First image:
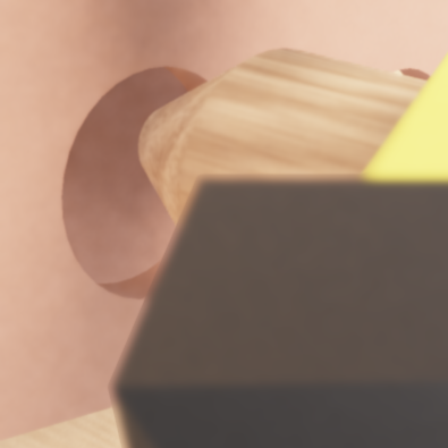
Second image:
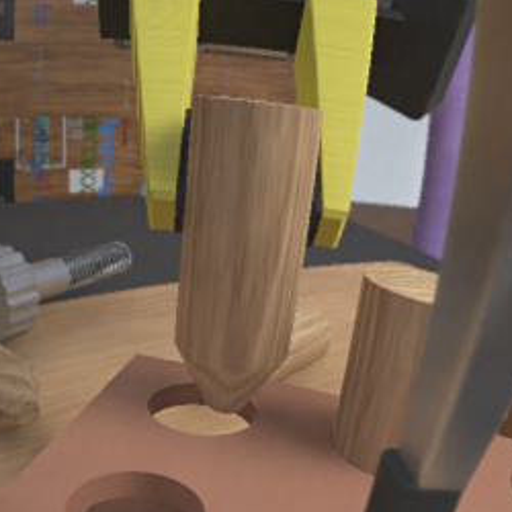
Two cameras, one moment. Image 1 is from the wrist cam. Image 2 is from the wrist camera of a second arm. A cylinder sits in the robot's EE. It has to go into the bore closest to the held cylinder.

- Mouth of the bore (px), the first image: (160, 186)
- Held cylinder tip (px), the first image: (167, 144)
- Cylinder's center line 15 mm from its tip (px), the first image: (259, 172)
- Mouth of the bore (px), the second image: (202, 407)
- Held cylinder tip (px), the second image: (224, 405)
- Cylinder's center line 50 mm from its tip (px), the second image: (245, 221)
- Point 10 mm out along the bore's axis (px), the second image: (205, 373)
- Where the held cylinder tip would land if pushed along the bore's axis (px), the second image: (223, 410)
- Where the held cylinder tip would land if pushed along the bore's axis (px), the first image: (158, 141)

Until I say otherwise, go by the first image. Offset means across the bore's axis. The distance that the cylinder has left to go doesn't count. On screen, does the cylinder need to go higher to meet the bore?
No

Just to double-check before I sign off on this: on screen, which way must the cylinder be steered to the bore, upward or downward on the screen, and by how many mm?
Downward, 5 mm

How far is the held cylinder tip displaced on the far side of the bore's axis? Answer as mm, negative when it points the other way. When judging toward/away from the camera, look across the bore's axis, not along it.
-2

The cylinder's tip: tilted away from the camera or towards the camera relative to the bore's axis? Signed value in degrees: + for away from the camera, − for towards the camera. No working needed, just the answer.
0

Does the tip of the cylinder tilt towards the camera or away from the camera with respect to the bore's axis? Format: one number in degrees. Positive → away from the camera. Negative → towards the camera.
0

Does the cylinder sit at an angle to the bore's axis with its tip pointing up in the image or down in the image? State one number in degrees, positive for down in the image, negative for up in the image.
1

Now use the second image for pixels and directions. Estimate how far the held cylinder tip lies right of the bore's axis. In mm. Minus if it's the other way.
6

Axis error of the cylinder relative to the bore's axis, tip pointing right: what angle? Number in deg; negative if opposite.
-1
